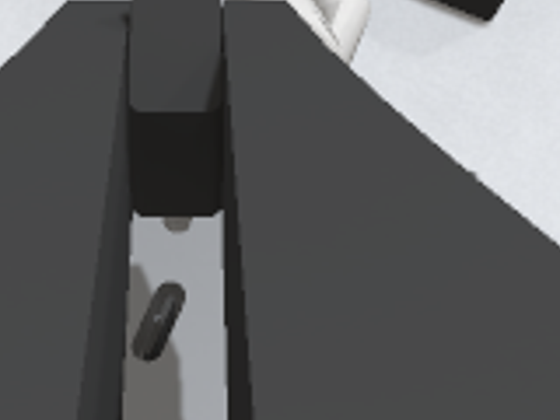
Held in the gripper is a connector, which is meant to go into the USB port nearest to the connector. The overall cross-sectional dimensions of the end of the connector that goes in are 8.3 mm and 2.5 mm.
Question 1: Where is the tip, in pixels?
[177, 190]

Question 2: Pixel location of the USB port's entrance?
[159, 321]

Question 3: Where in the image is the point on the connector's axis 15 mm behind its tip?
[176, 105]

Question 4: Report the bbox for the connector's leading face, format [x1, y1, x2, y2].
[162, 149, 191, 233]

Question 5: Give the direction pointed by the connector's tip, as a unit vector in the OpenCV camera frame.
[0.00, 0.56, 0.83]

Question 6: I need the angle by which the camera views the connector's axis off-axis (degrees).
27

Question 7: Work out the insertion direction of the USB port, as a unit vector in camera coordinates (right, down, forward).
[0.00, 0.56, 0.83]

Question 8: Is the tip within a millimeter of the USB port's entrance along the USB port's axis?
No

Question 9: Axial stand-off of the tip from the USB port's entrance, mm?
30.1 mm

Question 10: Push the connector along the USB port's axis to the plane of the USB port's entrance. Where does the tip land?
[179, 325]

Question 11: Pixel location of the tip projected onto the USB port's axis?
[154, 185]

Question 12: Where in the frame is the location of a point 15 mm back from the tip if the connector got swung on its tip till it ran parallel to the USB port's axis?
[176, 105]

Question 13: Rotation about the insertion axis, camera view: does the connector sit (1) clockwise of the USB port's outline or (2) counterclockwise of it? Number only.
2

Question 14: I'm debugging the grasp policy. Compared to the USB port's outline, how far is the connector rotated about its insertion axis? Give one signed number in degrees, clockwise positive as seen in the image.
-22°

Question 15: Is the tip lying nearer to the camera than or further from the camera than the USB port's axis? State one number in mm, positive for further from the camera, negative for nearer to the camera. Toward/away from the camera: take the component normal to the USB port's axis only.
-0.5

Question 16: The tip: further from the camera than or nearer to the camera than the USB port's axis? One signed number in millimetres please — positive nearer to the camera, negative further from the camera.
0.5

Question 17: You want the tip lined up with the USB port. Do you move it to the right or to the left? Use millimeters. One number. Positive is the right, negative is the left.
-2.0

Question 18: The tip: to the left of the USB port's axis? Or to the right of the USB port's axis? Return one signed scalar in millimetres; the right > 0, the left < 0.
2.0

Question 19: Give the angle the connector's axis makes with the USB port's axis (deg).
0
